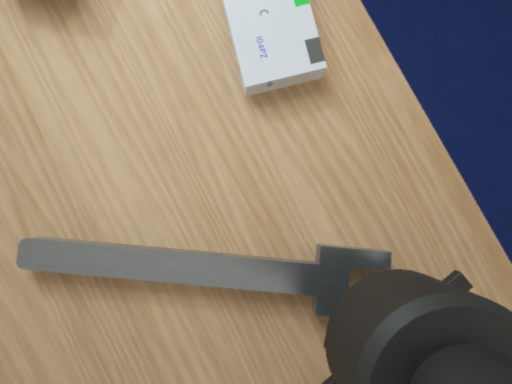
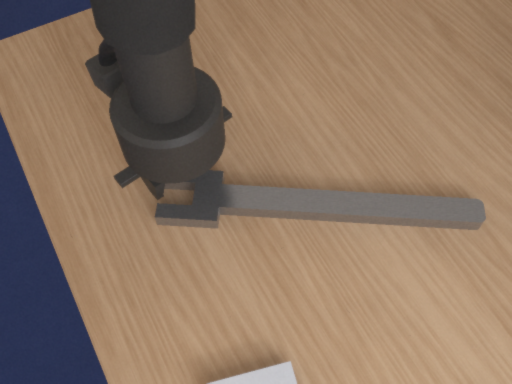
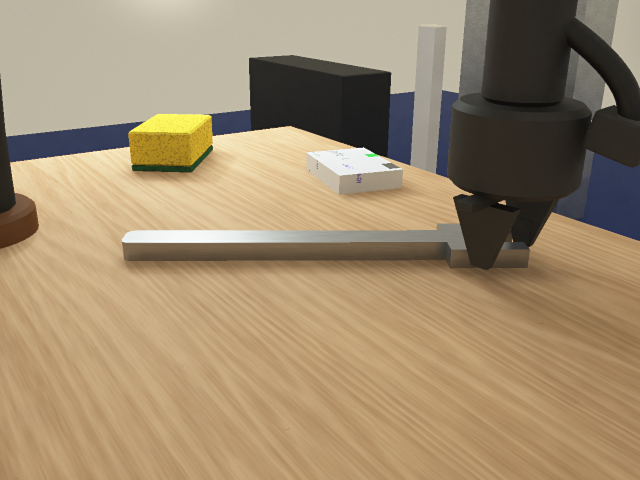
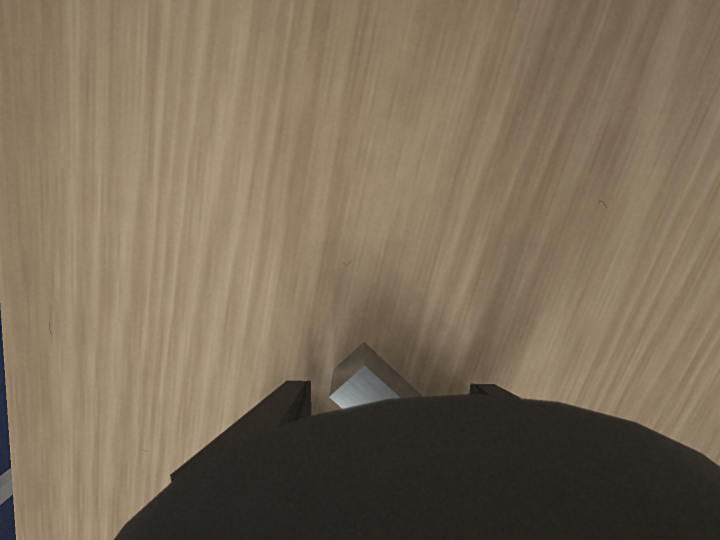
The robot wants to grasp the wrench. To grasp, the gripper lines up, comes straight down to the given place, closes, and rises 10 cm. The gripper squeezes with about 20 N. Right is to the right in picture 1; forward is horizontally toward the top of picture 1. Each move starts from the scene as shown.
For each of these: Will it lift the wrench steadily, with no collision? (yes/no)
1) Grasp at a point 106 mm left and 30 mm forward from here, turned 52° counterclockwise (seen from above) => yes
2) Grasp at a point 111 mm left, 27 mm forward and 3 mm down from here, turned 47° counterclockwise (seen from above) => yes
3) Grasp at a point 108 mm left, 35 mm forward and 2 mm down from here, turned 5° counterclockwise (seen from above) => no
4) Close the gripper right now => no
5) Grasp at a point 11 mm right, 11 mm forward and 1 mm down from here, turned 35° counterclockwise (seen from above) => no
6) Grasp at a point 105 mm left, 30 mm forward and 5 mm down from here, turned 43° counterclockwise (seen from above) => yes
